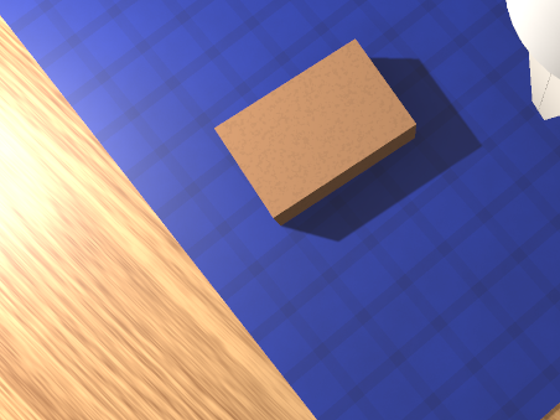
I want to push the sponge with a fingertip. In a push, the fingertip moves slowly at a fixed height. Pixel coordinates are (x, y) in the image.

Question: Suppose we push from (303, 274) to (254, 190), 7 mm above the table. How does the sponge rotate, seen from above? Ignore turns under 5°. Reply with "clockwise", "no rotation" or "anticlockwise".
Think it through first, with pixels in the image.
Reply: In the image, it goes mostly up.
The center of mass is at (317, 133).
The push's line passes left of the center of mass.
Pushing up, left of the center of mass, turns it clockwise.
Answer: clockwise
